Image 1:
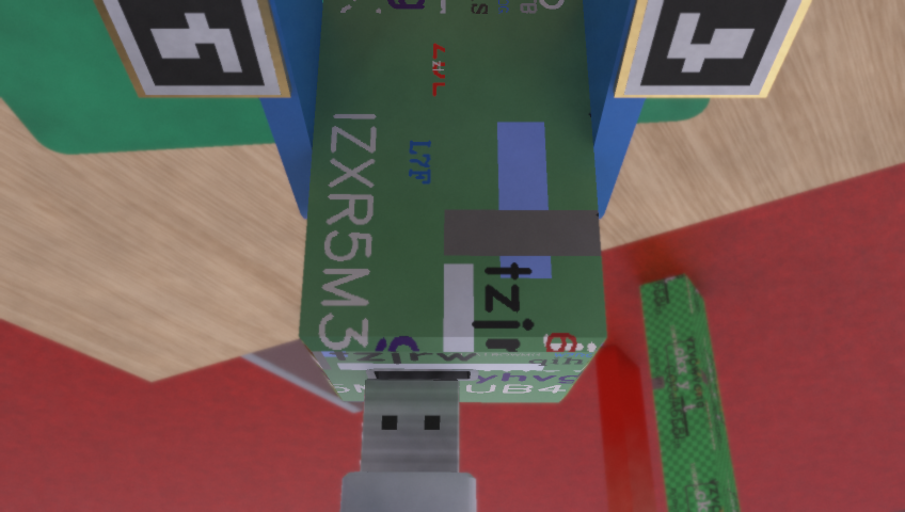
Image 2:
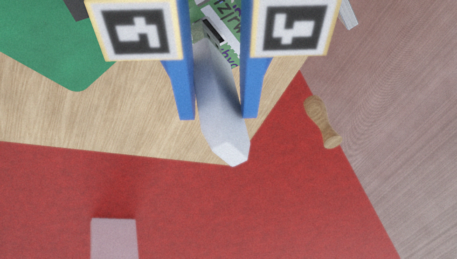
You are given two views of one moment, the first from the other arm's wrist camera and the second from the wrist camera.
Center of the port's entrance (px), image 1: (422, 374)
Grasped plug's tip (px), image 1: (412, 384)
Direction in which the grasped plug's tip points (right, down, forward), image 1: [0.00, -0.89, 0.46]
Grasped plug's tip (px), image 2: (205, 33)
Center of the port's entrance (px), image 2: (210, 32)
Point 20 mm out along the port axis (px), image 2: (213, 74)
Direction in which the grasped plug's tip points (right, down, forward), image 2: [-0.17, -0.77, 0.62]
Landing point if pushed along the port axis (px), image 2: (205, 32)
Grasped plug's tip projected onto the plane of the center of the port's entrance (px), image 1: (412, 377)
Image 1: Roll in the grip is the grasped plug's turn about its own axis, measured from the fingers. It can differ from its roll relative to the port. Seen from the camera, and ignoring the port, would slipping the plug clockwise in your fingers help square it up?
Yes
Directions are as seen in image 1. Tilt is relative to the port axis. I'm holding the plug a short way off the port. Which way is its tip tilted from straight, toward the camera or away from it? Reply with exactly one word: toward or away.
away
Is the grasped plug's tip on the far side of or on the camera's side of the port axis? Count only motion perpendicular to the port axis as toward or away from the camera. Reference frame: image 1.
Far side
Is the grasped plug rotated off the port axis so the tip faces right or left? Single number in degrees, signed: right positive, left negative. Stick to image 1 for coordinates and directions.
0
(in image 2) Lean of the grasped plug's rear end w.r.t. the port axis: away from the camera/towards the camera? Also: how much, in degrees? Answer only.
3° towards
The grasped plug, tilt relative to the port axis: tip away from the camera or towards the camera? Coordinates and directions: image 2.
Away
